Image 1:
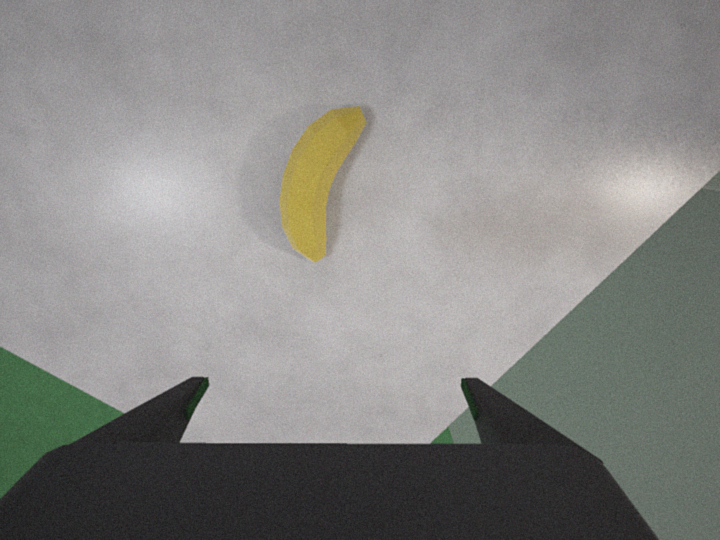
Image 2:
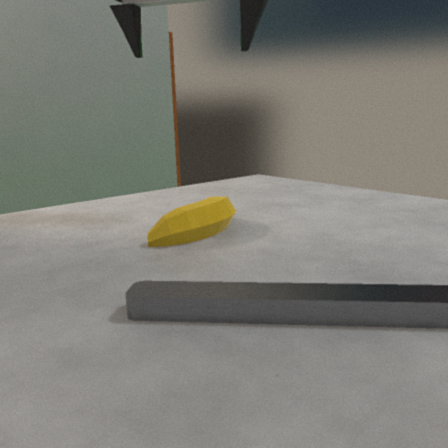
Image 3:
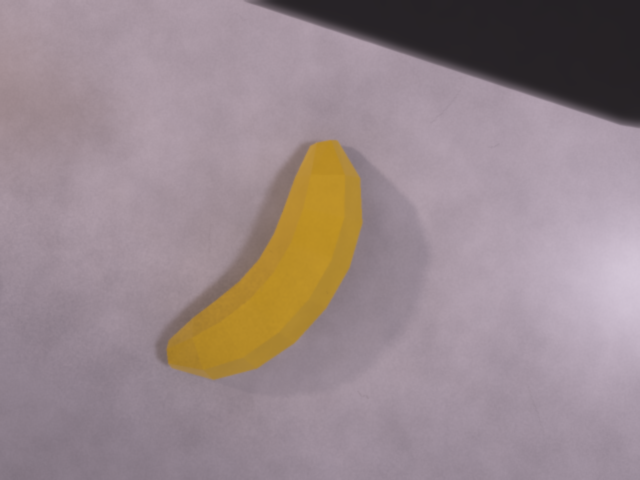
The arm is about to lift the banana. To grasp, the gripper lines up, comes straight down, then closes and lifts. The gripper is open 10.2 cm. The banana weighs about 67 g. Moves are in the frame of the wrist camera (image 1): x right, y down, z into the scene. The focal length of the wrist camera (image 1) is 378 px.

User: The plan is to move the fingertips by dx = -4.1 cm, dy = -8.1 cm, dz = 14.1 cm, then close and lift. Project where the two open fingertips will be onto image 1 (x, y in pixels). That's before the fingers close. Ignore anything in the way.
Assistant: [229, 224] and [360, 224]

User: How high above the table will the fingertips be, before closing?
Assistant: 0.4 cm

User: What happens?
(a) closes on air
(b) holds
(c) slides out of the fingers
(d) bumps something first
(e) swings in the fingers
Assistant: b

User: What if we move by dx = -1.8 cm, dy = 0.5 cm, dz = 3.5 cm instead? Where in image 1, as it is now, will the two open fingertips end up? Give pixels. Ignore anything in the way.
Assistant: [200, 370] and [405, 371]

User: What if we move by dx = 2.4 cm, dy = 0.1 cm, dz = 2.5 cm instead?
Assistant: [282, 367] and [498, 368]

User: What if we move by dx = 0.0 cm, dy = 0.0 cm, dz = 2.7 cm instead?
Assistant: [231, 364] and [445, 365]

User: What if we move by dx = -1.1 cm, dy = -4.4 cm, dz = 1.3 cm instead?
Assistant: [196, 271] and [428, 272]
